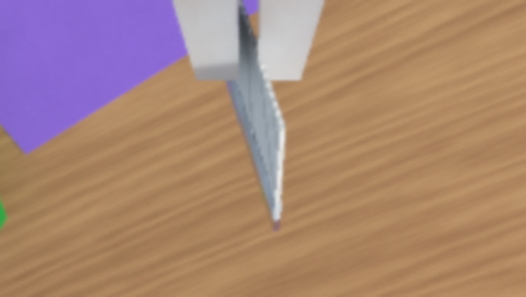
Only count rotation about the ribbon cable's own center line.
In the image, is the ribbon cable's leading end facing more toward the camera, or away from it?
Away
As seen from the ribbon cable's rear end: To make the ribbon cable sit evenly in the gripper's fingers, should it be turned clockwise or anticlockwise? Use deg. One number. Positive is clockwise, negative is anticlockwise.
16
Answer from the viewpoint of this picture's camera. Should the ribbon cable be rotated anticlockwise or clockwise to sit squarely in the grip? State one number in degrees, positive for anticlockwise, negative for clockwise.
-16
